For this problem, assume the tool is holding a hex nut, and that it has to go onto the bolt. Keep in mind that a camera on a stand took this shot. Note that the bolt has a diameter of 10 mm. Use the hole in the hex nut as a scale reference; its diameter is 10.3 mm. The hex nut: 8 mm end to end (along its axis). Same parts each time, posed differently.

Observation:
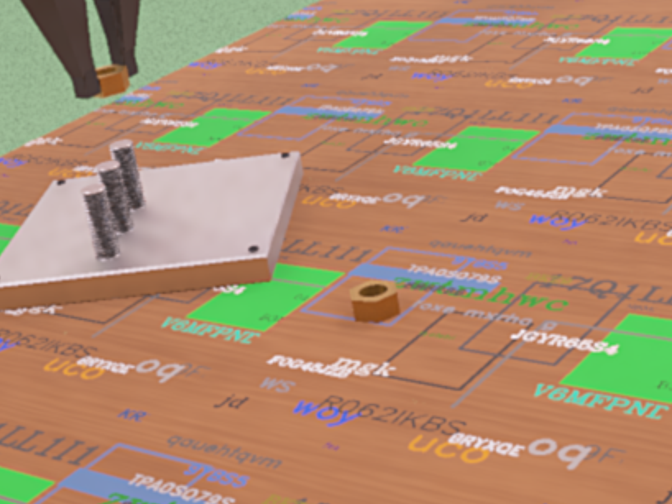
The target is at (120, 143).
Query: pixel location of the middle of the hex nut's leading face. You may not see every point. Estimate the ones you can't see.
(109, 91)
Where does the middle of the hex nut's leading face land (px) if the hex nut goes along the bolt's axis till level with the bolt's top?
(120, 143)
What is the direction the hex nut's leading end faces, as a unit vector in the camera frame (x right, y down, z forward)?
[0.15, 0.91, 0.38]

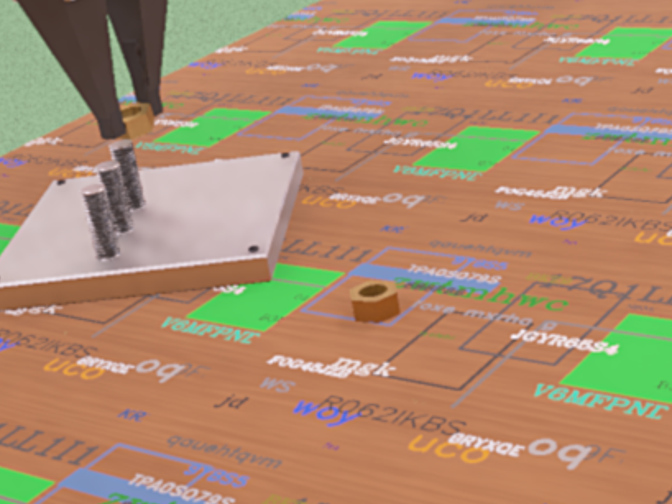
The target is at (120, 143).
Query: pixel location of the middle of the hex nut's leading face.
(135, 130)
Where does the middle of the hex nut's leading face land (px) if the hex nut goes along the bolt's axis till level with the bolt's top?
(136, 137)
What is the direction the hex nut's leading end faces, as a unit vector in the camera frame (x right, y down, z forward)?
[0.22, 0.84, 0.49]

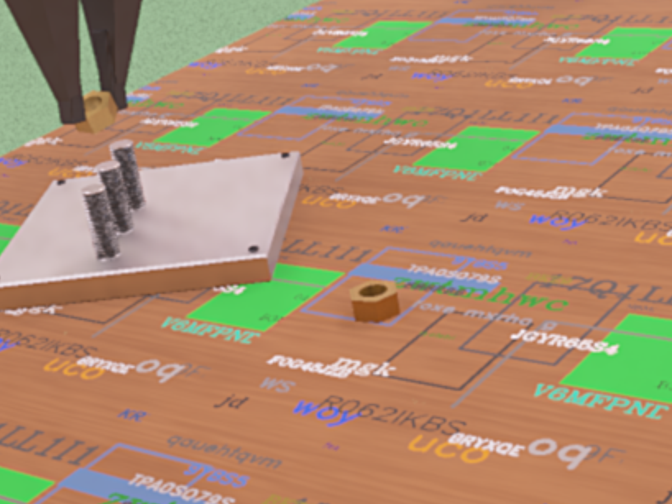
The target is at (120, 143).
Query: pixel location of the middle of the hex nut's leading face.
(98, 120)
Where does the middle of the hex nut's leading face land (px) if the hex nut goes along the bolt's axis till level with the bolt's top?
(105, 151)
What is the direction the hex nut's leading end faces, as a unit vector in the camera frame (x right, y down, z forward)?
[0.29, 0.71, 0.64]

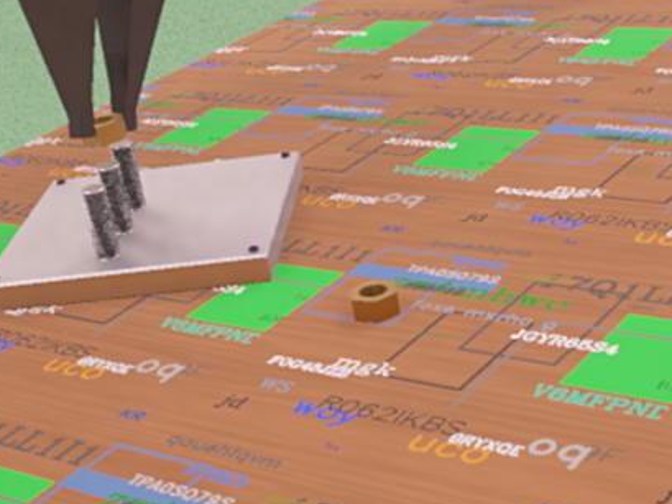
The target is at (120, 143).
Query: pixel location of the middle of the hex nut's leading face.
(105, 139)
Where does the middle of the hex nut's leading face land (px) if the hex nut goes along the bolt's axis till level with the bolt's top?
(108, 150)
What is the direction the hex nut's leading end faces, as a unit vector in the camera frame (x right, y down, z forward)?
[0.18, 0.90, 0.40]

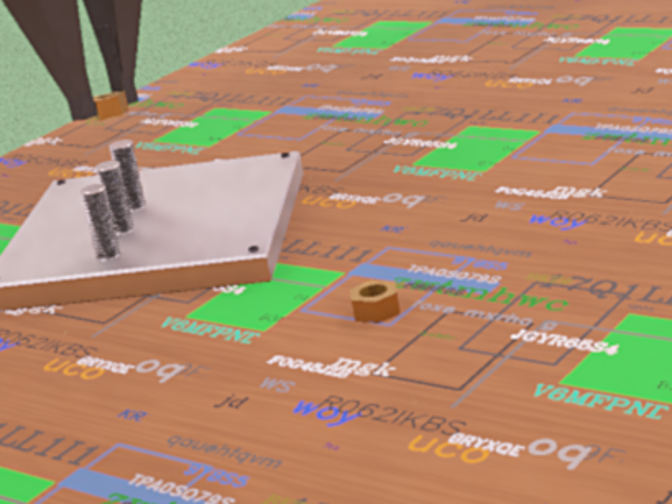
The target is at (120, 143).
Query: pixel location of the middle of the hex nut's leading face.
(107, 117)
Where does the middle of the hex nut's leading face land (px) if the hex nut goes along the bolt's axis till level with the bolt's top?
(113, 144)
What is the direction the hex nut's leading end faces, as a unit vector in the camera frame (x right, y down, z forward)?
[0.19, 0.95, 0.24]

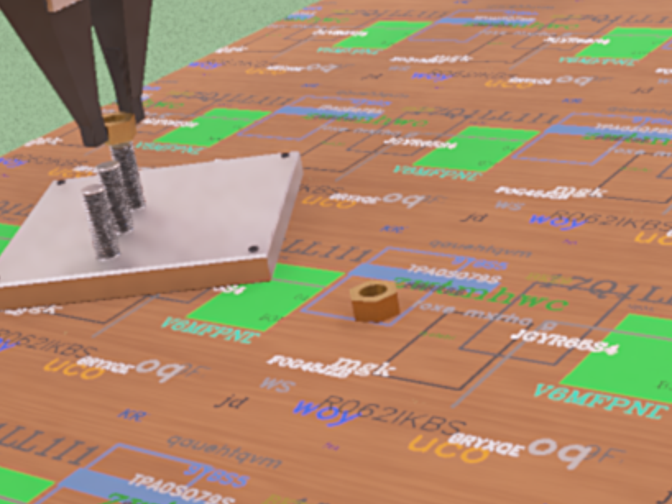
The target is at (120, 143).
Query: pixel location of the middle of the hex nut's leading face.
(115, 138)
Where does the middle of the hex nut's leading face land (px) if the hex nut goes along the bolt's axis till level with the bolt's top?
(116, 143)
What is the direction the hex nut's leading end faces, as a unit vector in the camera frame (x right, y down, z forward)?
[0.09, 0.92, 0.39]

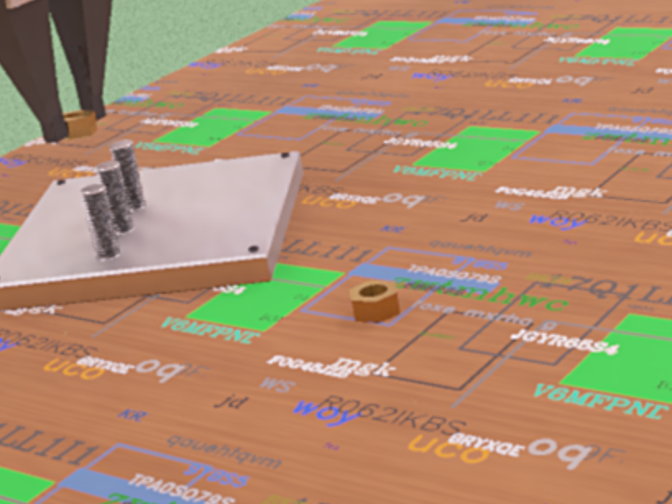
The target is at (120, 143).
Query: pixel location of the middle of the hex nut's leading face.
(76, 134)
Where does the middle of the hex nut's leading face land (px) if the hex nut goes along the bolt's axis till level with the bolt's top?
(76, 136)
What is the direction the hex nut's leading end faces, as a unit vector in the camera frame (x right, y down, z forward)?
[0.09, 0.95, 0.31]

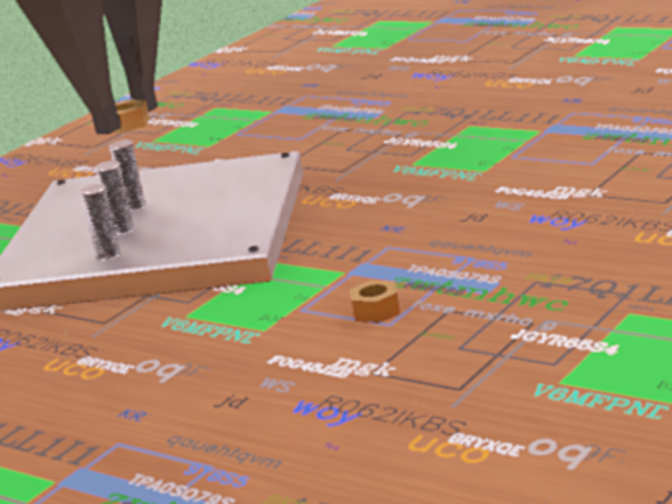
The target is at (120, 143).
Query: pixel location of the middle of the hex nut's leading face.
(128, 126)
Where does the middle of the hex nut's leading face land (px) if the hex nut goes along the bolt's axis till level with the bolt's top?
(132, 143)
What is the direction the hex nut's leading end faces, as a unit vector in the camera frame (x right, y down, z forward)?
[0.15, 0.91, 0.38]
